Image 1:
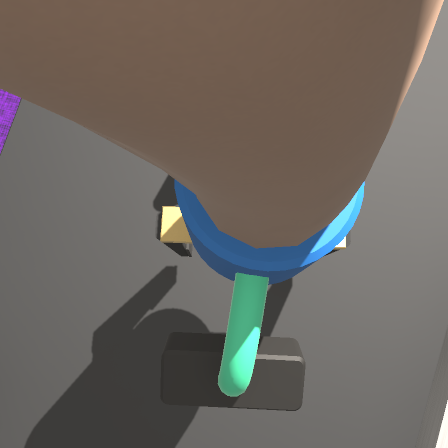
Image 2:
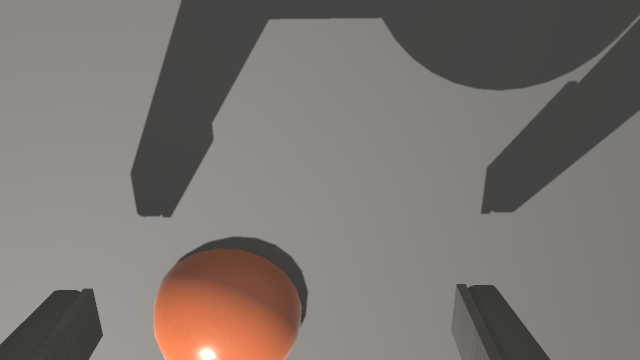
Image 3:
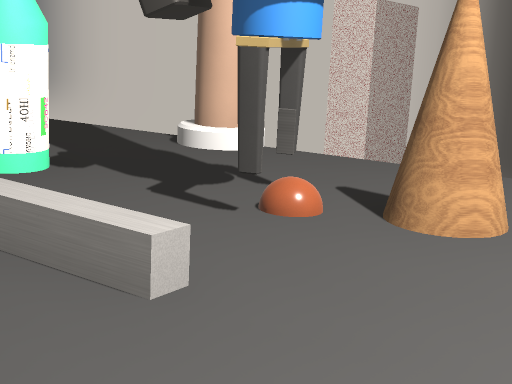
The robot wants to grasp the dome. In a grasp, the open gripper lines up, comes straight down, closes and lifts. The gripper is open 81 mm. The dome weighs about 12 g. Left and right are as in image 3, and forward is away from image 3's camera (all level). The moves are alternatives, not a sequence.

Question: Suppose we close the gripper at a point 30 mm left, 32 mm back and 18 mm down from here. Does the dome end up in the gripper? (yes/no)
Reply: no

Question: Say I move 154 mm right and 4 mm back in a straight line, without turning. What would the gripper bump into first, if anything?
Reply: The cone

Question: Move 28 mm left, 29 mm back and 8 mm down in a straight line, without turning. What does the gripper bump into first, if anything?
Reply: Nothing
